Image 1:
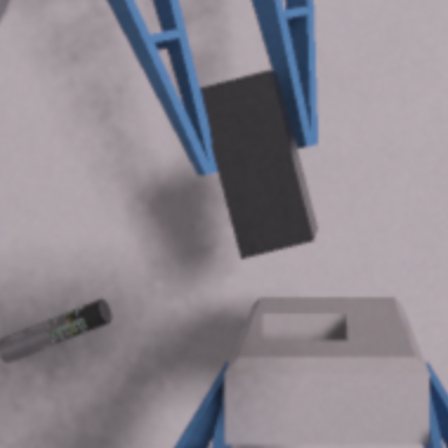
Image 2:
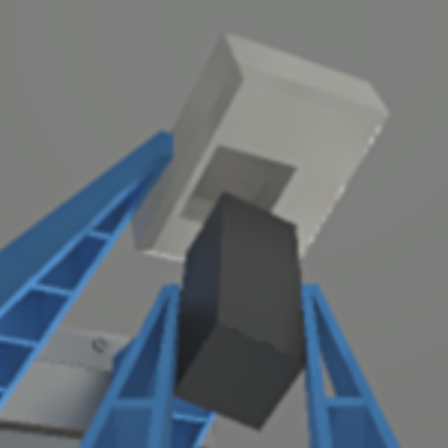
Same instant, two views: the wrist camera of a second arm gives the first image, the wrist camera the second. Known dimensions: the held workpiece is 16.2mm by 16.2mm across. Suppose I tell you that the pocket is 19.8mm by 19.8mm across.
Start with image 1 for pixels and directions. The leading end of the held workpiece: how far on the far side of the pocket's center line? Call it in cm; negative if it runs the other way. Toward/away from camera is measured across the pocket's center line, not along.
0.16
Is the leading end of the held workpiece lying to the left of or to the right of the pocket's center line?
Left
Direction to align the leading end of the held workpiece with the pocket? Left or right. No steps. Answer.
Right
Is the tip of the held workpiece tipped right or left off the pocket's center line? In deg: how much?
14° right
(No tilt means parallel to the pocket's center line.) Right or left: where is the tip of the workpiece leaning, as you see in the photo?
right
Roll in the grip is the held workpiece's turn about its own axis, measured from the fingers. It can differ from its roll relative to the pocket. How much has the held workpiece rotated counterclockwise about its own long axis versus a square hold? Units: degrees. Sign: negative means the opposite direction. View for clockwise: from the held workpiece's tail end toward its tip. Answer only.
-28
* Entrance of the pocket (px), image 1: [302, 326]
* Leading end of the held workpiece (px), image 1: [281, 243]
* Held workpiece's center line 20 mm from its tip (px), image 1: [258, 156]
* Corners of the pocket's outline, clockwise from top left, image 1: [262, 314], [346, 314], [348, 340], [253, 340]
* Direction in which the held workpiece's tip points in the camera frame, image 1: [0.25, 0.97, 0.04]
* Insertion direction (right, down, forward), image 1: [0.00, 1.00, 0.04]
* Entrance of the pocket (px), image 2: [238, 192]
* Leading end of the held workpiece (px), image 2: [240, 238]
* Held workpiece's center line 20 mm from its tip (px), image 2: [240, 305]
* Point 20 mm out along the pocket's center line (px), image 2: [260, 254]
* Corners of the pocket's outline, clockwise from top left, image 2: [218, 144], [297, 167], [257, 236], [178, 217]
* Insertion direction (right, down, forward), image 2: [-0.24, -0.43, 0.87]
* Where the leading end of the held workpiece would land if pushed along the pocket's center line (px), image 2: [221, 182]
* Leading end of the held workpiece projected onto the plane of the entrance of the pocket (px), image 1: [281, 324]
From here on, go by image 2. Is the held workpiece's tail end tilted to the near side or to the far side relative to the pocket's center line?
Near side
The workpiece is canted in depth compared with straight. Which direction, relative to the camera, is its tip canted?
Away from the camera
